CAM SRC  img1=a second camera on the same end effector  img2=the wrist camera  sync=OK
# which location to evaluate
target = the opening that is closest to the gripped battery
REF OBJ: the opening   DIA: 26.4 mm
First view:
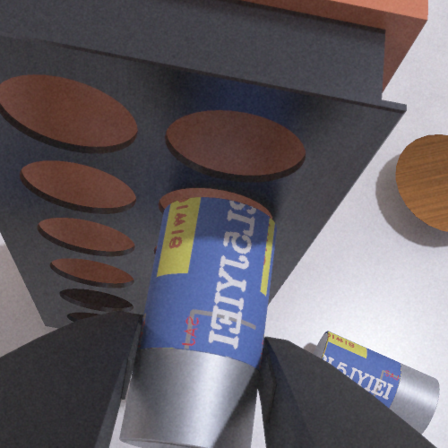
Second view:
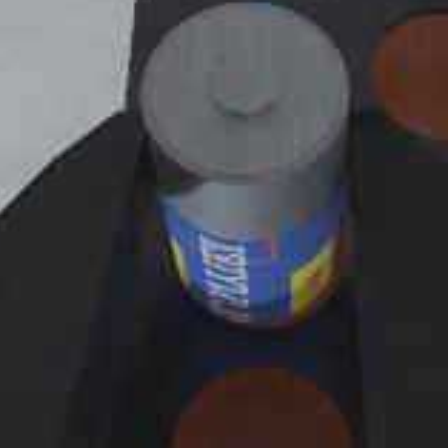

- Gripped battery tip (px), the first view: (220, 221)
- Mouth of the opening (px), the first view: (215, 214)
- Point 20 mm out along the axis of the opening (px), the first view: (201, 298)
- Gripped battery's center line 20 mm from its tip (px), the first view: (206, 305)
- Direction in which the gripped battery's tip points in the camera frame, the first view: [0.14, -0.90, 0.41]
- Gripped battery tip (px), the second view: (255, 241)
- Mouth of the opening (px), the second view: (264, 244)
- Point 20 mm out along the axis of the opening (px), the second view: (261, 192)
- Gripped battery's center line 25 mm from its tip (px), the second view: (251, 173)
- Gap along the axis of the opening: 1 mm
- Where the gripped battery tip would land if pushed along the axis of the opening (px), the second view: (256, 245)
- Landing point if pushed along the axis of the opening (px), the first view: (221, 215)

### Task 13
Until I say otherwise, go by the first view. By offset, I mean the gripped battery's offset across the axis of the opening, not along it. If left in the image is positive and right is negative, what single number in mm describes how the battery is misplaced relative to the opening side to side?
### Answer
-1 mm

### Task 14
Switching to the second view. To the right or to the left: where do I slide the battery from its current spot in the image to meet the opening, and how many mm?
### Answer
To the right, 1 mm
